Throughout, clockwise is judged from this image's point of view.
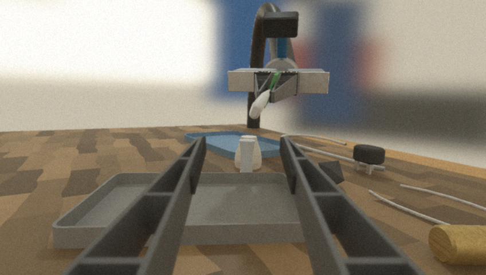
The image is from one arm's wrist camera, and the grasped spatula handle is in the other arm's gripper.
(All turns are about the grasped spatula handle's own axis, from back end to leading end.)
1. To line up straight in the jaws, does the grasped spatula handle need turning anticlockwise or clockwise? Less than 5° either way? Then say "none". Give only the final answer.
Anticlockwise
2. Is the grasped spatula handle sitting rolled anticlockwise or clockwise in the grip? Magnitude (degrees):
19.3° clockwise
